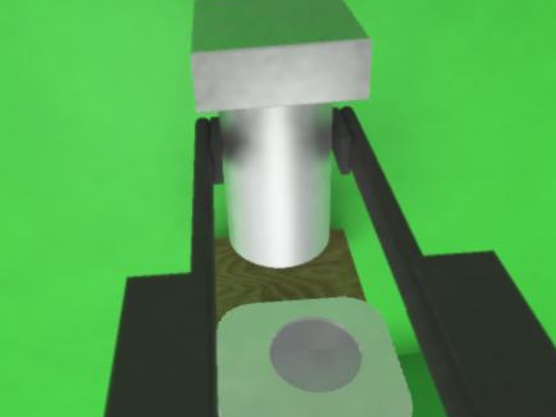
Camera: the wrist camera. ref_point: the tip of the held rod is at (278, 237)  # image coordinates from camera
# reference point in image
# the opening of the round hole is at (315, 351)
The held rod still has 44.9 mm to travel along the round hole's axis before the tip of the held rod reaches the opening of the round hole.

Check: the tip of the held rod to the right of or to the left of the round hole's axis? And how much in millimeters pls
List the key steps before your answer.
Tip at (278, 237), round hole at (315, 351)
Gap along the axis ≈ 44.9 mm
Pushed straight in, it lands at (282, 337)
Its miss has a component of 32.8 px to the left
Scale that way ≈ 2.97 px/mm
Offset = 32.8 / 2.97 = 11.0 mm
Final answer: left, 11.0 mm

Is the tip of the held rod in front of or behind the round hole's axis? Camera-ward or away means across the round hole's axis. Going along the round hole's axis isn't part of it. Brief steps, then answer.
Tip at (278, 237), round hole at (315, 351)
Gap along the axis ≈ 44.9 mm
Pushed straight in, it lands at (282, 337)
Its miss has a component of 13.5 px away from the viewer
Scale that way ≈ 2.41 px/mm
Offset = 13.5 / 2.41 = 5.6 mm
Final answer: behind

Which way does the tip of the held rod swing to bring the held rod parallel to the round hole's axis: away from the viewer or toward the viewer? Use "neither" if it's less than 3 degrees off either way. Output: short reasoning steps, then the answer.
Tip at (278, 237)
50 mm back along its center line: (274, 89)
If it were straight, that would be at (274, 89)
The difference has a component of 0.0 px away from the viewer
At about 1.69 px/mm, that's 0.0 / 1.69 = 0.0 mm
Its rear end leans asin(0.0 / 50) = 0° that way
Final answer: neither

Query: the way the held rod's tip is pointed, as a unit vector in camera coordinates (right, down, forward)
[0.08, 0.86, 0.51]
